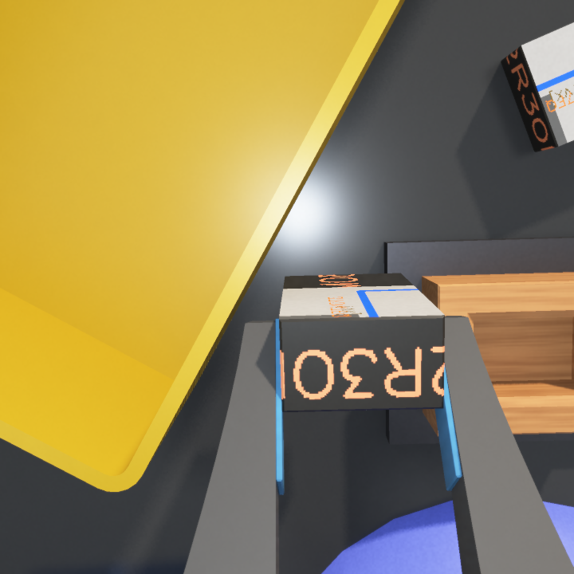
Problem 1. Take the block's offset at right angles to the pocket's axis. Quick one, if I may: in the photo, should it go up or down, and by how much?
Down, 11 mm
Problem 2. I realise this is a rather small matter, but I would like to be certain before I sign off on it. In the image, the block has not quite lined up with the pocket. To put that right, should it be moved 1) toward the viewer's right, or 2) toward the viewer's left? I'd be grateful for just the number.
1
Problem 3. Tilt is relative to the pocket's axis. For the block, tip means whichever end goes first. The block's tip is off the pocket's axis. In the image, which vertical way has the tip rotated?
Up
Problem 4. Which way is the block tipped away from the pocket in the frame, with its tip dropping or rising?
rising
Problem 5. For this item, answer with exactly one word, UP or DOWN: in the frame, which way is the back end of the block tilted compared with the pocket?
DOWN
